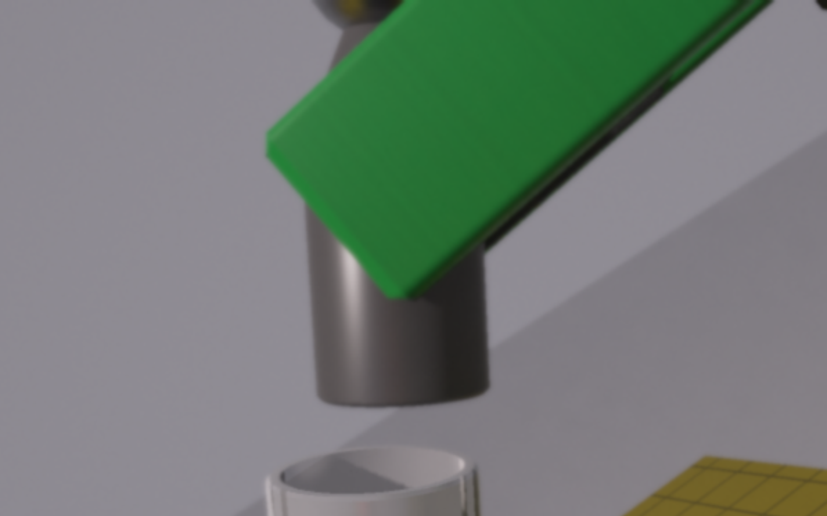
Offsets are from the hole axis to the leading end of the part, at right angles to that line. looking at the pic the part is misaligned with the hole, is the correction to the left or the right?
to the left
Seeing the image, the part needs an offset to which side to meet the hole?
The left
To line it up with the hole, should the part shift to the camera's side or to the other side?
the camera's side
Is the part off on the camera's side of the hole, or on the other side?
the other side
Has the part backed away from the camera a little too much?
Yes
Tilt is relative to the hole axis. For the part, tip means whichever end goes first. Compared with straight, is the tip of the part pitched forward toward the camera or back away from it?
The tip is pitched forward toward the camera.
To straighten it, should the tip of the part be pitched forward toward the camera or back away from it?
The tip should be pitched back away from the camera.
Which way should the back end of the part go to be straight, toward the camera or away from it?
Toward the camera, by 3°.
